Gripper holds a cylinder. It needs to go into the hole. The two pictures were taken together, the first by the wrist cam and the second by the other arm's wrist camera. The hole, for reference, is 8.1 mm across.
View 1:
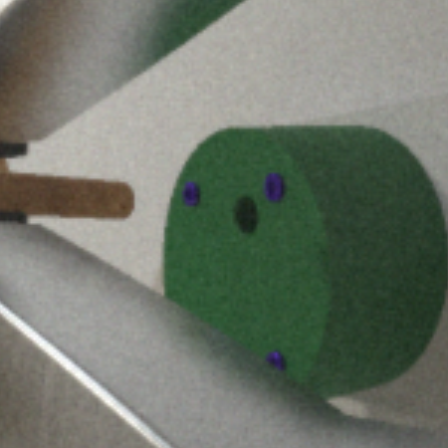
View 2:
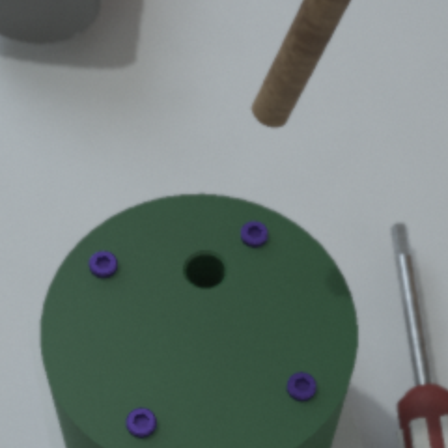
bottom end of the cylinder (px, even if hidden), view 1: (124, 200)
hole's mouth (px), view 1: (245, 216)
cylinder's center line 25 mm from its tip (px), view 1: (30, 194)
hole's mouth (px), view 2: (205, 269)
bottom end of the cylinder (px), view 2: (267, 117)
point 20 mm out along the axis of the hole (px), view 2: (206, 216)
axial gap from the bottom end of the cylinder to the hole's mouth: 41 mm
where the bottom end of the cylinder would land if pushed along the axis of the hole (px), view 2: (256, 239)
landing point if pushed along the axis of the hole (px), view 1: (278, 191)

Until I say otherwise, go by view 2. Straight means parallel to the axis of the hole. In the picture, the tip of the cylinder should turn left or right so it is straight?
right

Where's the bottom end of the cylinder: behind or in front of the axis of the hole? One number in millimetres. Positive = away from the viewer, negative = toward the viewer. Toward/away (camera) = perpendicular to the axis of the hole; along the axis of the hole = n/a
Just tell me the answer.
8

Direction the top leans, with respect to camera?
Away from the camera.

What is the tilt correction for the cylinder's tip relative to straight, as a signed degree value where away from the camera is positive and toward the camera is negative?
+10.2°
